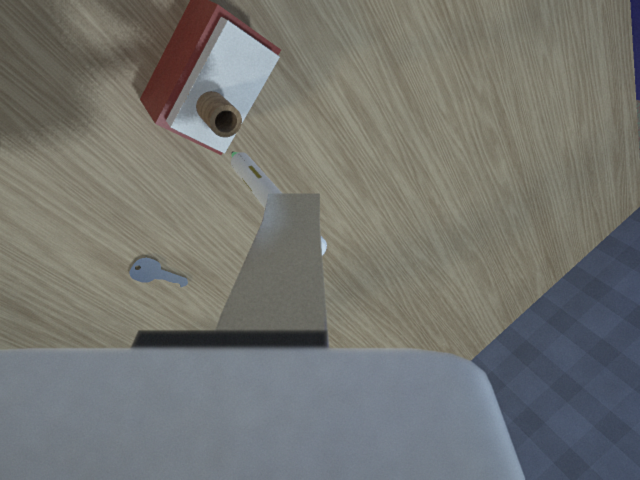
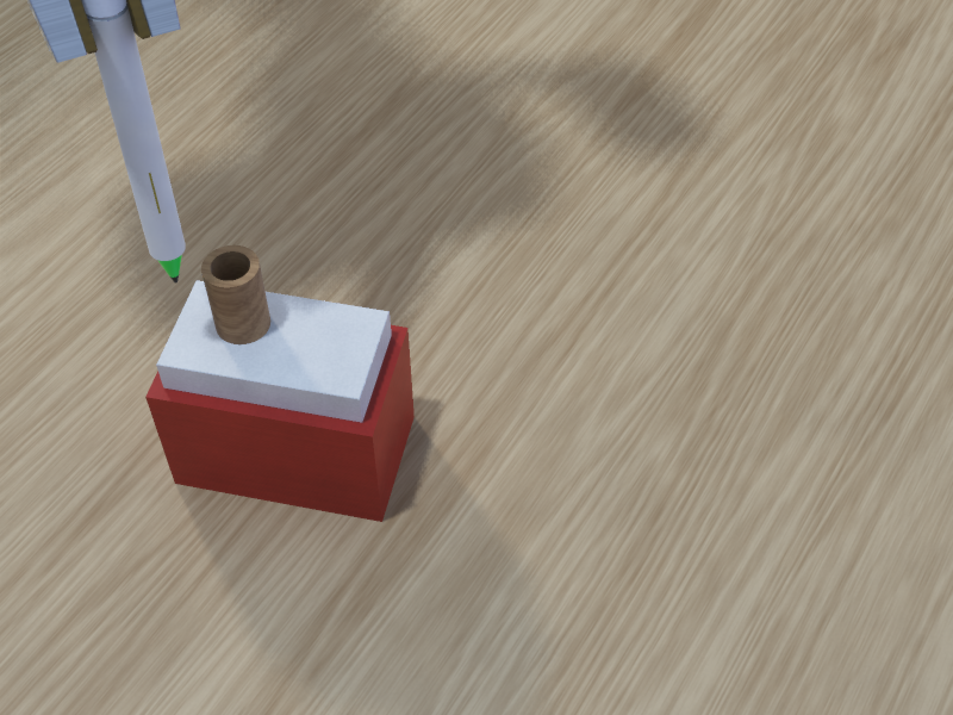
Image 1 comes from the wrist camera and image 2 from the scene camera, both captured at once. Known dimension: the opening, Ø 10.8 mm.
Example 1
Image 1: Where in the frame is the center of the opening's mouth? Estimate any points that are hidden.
(226, 121)

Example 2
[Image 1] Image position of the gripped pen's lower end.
(232, 152)

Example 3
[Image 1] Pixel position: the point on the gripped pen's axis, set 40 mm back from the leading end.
(260, 185)

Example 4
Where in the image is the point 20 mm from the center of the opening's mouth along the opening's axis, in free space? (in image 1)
(240, 135)

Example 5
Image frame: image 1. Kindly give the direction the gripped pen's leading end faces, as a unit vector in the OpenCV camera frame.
[-0.44, -0.49, 0.75]

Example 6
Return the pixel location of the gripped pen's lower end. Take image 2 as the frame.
(175, 281)

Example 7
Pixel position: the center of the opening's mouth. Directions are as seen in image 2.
(230, 266)

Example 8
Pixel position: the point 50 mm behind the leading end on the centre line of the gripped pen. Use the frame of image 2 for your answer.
(138, 135)

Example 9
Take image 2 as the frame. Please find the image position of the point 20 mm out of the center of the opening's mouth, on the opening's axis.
(218, 213)

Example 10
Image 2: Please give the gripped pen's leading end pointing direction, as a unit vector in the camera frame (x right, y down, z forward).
[0.00, 0.65, 0.76]

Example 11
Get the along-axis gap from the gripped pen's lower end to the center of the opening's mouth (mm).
1.7 mm

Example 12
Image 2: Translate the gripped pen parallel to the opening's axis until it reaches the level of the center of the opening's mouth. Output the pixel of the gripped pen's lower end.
(177, 285)

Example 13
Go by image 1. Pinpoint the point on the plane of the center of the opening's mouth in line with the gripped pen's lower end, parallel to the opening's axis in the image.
(231, 151)

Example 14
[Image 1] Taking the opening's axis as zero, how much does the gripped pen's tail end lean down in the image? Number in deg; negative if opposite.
-1

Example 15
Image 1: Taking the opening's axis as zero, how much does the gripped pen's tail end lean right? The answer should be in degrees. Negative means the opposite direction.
-1

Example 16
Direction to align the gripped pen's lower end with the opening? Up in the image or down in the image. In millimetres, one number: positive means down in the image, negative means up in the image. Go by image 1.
-15.1

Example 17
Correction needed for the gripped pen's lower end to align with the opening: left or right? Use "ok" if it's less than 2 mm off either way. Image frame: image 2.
Right

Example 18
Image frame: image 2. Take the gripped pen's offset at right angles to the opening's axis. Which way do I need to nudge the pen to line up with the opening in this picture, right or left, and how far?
Right, 14.9 mm
